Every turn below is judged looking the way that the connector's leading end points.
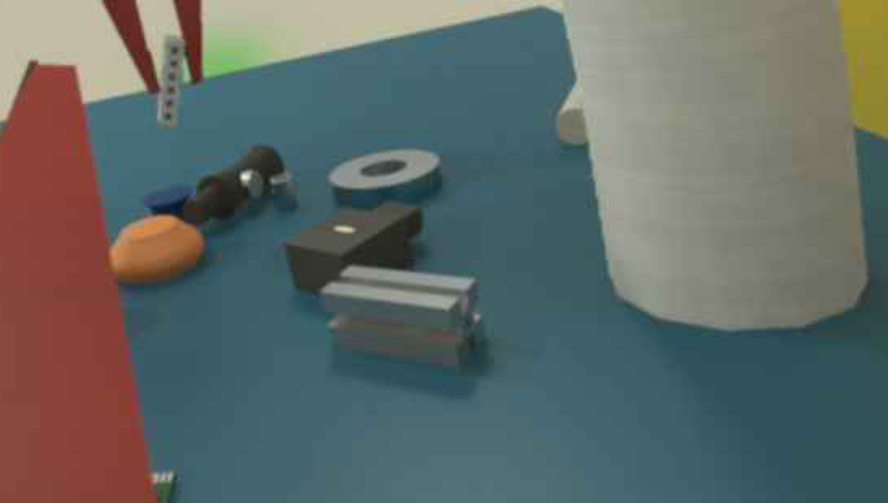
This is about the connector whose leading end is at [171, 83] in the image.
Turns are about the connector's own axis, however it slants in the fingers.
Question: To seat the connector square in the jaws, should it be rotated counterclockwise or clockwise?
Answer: clockwise
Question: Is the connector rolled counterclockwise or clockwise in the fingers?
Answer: counterclockwise
